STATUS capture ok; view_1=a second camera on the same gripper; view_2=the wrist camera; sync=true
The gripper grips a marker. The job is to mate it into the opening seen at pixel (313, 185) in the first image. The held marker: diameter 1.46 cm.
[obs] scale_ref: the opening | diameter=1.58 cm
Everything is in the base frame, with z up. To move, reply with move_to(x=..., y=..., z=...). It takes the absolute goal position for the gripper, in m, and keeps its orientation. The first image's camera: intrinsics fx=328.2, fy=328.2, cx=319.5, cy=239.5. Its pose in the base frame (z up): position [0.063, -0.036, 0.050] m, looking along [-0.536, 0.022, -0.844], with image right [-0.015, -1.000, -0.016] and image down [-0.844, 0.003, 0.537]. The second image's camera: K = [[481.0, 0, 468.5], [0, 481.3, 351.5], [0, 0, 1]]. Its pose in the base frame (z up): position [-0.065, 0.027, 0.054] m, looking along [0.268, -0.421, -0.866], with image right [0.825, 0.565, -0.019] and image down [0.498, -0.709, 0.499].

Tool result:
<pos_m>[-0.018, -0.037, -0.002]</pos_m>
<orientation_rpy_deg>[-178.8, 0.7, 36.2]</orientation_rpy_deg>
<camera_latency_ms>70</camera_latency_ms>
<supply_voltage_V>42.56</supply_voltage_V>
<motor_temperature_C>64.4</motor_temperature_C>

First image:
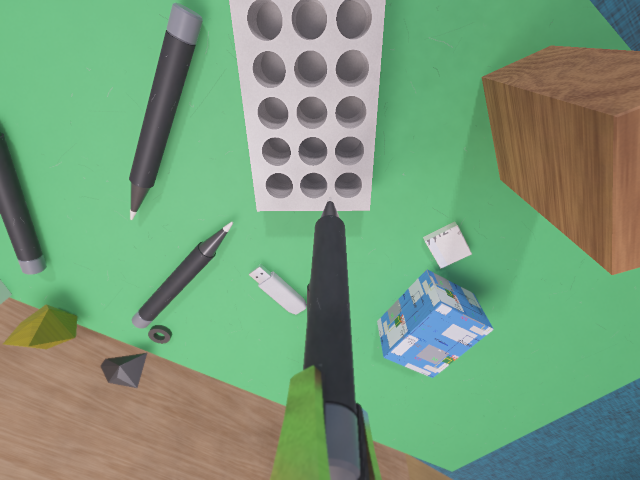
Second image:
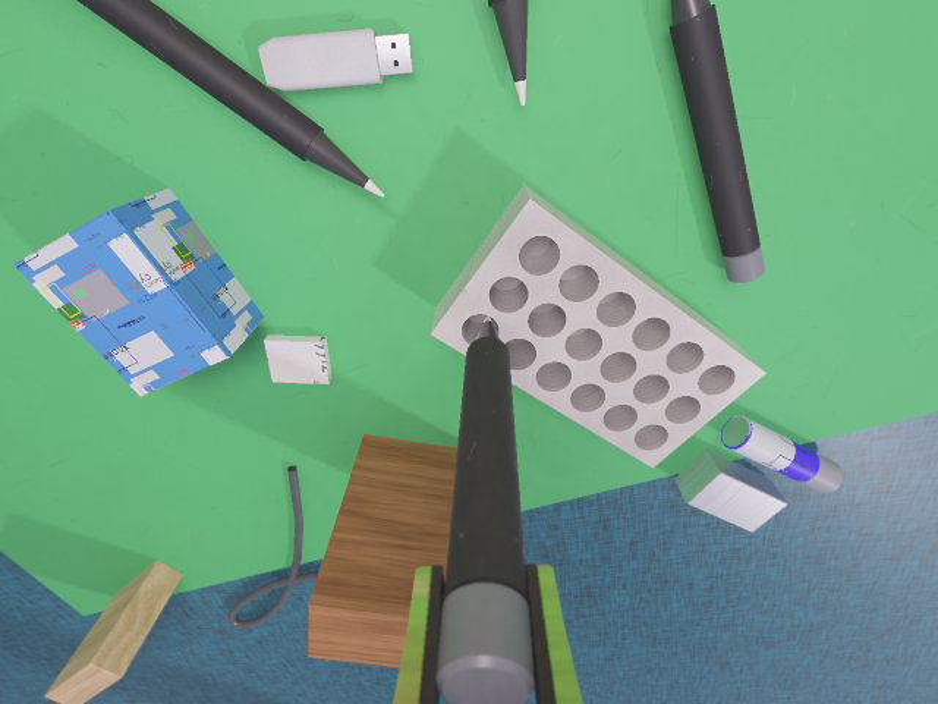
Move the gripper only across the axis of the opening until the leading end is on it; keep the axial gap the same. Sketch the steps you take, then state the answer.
Now at [-0.018, -0.037, -0.002]
Move by [0.004, 0.009, 0.000]
x: -0.018 + 0.004 = -0.014
y: -0.037 + 0.009 = -0.028
z: -0.002 + 0.000 = -0.002
So: move_to(x=-0.014, y=-0.028, z=-0.002)
